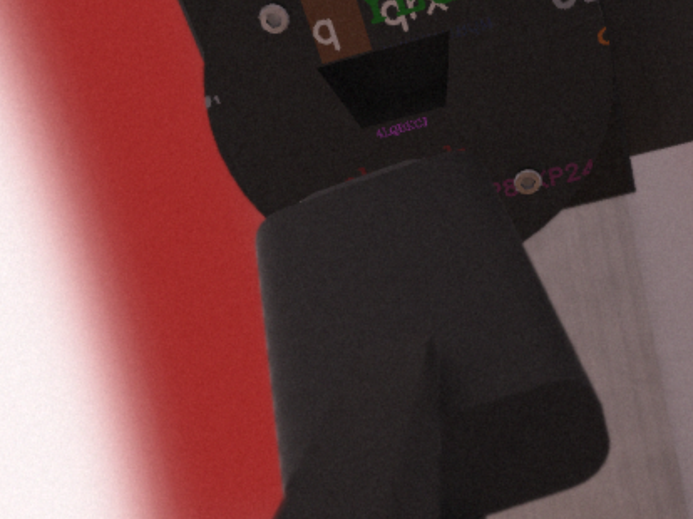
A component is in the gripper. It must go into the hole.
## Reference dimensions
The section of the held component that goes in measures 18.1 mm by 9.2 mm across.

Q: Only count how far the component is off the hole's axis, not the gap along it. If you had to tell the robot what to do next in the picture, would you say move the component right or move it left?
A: I'd say move it right.

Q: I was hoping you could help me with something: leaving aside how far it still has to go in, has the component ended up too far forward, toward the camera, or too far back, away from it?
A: back

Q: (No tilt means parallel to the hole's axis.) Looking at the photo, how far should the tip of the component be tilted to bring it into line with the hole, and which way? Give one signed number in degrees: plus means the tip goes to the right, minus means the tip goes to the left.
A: 10°

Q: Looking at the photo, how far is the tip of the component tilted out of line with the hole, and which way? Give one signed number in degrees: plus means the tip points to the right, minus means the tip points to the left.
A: -10°

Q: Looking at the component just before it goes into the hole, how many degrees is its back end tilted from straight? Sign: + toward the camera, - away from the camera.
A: +4°

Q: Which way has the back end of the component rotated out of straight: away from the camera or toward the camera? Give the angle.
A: Toward the camera, 4°

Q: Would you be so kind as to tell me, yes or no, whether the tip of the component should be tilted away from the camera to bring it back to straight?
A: No
